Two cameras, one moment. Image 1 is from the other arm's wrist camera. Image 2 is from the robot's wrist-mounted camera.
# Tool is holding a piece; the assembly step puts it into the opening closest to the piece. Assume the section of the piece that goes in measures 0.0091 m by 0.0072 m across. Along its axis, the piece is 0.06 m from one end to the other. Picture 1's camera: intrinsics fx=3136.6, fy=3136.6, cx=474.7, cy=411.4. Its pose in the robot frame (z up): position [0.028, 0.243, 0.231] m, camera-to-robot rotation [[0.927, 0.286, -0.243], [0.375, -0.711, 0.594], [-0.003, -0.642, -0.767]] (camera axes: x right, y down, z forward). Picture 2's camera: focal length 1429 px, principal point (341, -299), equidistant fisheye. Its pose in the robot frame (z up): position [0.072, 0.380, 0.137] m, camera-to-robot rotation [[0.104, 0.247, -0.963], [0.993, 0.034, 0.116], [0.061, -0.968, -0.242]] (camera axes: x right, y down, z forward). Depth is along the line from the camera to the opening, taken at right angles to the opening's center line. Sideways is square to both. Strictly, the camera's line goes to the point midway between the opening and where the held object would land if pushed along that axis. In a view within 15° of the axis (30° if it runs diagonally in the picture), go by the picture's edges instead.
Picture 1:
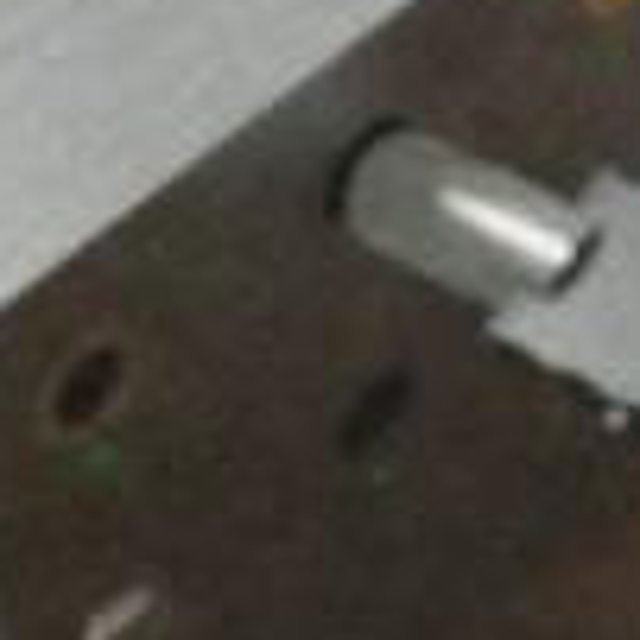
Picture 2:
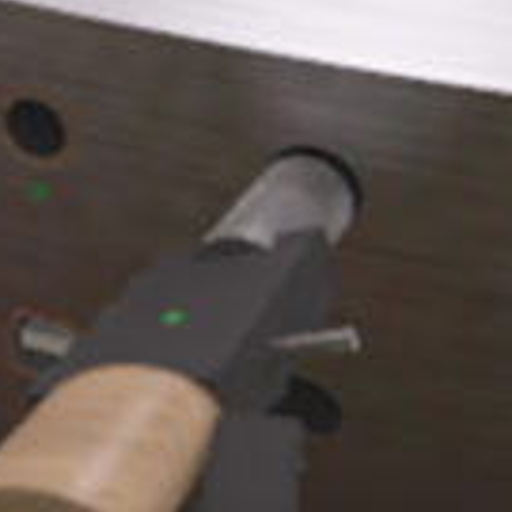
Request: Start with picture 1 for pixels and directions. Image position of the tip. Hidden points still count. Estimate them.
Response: (389, 187)
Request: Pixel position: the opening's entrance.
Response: (367, 171)
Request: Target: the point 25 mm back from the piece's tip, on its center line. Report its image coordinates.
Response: (638, 306)
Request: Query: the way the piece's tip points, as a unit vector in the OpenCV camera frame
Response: [-0.72, -0.38, 0.58]
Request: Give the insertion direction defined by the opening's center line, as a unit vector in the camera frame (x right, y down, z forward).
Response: [-0.74, -0.51, 0.43]
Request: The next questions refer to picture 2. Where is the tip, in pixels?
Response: (304, 201)
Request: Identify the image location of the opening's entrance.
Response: (312, 188)
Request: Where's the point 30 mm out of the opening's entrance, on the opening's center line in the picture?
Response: (211, 383)
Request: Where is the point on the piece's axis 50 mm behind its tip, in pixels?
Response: (97, 466)
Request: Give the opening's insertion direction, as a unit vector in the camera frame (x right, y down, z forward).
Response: [0.24, -0.22, 0.94]
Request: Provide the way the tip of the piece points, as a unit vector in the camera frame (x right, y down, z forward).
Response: [0.24, -0.02, 0.97]
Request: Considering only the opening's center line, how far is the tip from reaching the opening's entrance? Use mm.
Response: 2.4 mm
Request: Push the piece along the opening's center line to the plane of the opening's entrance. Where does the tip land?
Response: (311, 188)
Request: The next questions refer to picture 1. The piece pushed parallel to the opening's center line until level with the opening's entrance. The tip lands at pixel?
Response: (366, 172)
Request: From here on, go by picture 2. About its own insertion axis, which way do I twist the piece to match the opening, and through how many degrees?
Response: Clockwise, through 22.6 degrees.
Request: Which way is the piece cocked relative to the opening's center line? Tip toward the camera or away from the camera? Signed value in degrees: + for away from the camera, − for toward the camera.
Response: 11.0
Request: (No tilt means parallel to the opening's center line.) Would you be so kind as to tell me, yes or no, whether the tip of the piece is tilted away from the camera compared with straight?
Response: Yes
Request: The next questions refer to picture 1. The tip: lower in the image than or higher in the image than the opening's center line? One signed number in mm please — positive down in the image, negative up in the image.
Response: 0.1
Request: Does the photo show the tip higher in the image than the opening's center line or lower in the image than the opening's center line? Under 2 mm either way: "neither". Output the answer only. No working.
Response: neither
